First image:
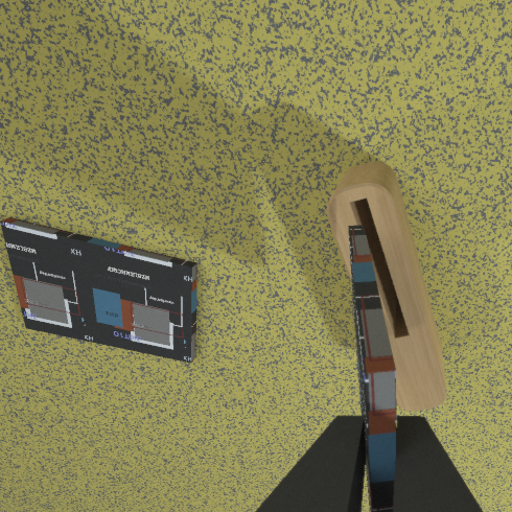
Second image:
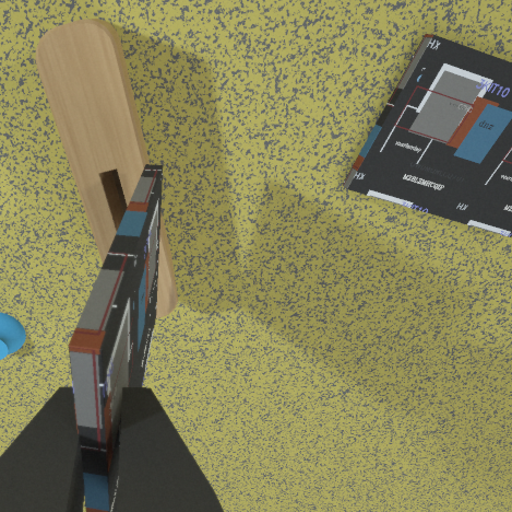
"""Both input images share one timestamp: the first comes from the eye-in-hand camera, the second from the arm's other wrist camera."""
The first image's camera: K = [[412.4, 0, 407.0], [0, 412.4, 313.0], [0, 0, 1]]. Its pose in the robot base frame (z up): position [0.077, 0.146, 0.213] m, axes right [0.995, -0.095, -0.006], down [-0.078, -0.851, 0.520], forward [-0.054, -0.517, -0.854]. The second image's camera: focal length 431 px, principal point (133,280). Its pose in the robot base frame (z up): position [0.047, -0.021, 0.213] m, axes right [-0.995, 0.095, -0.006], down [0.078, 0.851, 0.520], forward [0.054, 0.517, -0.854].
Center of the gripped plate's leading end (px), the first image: (360,303)
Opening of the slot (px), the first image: (382,274)
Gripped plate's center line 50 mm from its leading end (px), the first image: (368,371)
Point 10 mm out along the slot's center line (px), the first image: (380,285)
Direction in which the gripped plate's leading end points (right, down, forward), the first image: [-0.16, -0.47, 0.87]
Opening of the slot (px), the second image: (130,247)
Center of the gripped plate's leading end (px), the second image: (151,248)
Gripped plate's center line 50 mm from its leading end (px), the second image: (130,327)
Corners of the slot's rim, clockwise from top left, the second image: (99,173), (116,169), (156,309), (141,312)
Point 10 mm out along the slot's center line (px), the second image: (130,258)
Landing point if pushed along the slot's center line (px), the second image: (150,233)
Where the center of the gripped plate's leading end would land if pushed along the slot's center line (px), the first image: (363,288)
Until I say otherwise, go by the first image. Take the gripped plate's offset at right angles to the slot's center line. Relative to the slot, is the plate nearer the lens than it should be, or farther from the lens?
Farther
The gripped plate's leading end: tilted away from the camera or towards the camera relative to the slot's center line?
Away
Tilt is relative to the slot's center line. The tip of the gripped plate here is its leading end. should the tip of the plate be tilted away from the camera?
no
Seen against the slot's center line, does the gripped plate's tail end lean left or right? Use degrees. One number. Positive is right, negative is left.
9
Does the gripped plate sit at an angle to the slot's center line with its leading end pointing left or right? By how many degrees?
Left, 9°
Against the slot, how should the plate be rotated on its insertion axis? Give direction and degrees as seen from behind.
Anticlockwise 15°
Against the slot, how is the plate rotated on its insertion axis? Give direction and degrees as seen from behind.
Clockwise 15°
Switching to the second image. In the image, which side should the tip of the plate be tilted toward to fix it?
Left
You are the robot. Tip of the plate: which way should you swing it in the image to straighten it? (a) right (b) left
b
